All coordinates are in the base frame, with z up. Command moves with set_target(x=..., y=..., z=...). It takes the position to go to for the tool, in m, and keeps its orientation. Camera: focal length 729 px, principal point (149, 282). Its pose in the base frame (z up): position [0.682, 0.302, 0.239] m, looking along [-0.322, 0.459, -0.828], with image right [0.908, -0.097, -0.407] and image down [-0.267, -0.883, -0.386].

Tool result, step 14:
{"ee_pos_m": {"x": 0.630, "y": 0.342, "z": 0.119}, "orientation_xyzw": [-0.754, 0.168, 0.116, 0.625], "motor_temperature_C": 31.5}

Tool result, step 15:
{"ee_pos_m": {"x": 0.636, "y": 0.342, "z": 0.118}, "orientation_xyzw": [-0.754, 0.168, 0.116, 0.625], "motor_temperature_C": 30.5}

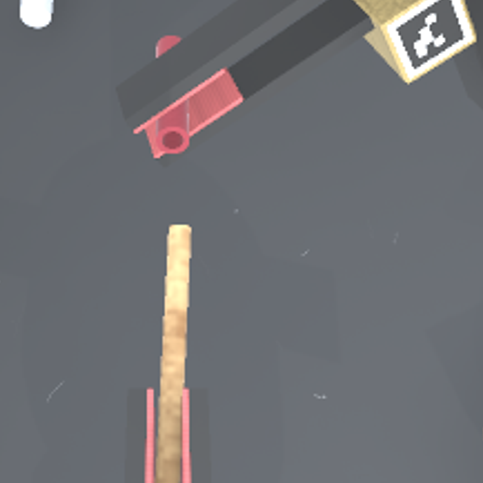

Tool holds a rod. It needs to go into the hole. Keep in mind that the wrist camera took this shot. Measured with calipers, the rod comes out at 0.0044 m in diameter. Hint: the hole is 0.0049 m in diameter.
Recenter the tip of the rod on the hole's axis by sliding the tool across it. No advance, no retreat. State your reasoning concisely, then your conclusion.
Now at {"x": 0.636, "y": 0.342, "z": 0.118}
Move by {"x": -0.001, "y": 0.000, "z": 0.000}
x: 0.636 - 0.001 = 0.635
y: 0.342 + 0.000 = 0.342
z: 0.118 + 0.000 = 0.118
=> set_target(x=0.635, y=0.342, z=0.118)
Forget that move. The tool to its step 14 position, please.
set_target(x=0.630, y=0.342, z=0.119)
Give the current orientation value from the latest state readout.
[-0.754, 0.168, 0.116, 0.625]
